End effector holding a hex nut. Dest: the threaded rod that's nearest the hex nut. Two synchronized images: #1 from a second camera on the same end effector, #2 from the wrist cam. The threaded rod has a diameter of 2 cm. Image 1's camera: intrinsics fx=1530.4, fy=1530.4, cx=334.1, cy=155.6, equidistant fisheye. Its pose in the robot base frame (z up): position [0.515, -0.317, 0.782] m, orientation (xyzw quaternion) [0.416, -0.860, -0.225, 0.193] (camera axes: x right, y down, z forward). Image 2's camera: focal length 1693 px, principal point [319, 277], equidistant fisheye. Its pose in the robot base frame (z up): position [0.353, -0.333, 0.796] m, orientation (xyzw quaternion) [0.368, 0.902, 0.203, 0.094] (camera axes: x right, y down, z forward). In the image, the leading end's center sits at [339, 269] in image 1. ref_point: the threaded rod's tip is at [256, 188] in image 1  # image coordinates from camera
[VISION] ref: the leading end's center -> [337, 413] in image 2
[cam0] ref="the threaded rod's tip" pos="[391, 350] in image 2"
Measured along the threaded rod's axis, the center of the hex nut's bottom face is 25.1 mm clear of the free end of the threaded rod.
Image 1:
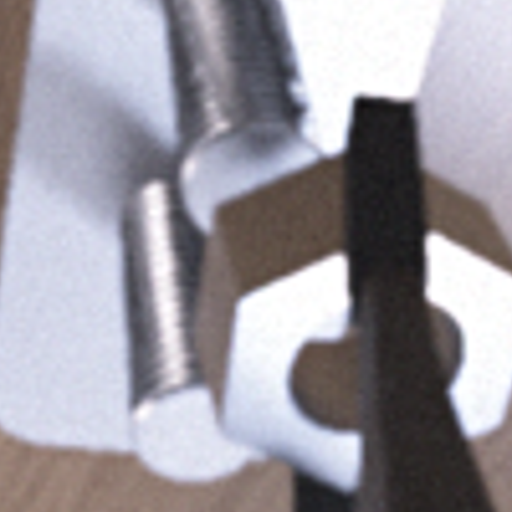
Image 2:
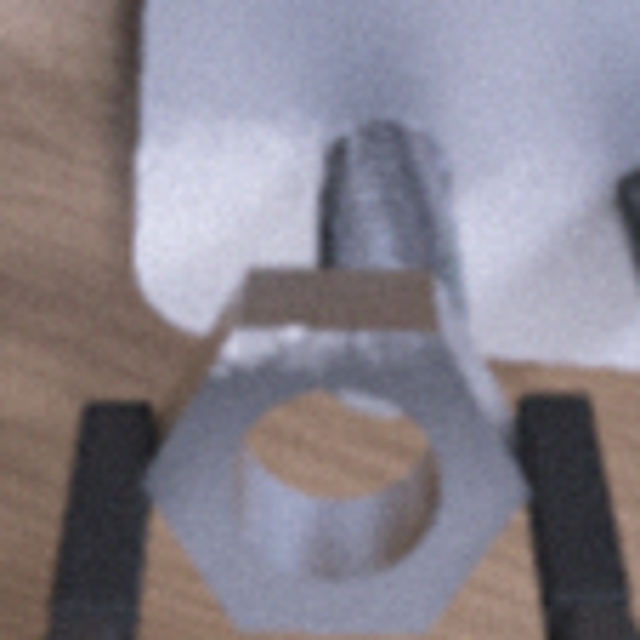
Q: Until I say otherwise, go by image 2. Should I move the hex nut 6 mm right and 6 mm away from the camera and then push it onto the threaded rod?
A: No. Tilt the hex nut's tail end 6 degrees away from the camera, pivoting on its leading end. Then make that move, and slide it straight on.
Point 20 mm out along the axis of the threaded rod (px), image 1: [274, 283]
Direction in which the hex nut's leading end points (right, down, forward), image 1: [-0.24, -0.55, 0.80]
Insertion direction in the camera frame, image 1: [-0.14, -0.55, 0.82]
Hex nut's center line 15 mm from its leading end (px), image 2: [335, 479]
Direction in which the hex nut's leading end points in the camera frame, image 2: [0.02, -0.34, 0.94]
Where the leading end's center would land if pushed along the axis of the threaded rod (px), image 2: [339, 303]
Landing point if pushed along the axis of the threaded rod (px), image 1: [310, 150]

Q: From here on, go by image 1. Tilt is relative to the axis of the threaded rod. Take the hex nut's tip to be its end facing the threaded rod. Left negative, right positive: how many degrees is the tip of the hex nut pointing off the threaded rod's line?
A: -5°

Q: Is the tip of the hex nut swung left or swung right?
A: It's swung left.
